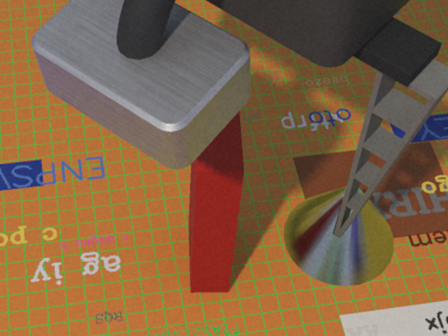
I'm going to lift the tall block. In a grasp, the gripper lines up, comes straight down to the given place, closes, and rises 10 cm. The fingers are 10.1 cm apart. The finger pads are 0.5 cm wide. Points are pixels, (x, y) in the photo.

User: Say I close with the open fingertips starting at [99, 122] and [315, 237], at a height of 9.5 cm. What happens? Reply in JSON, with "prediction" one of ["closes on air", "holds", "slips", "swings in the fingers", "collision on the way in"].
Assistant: {"prediction": "slips"}
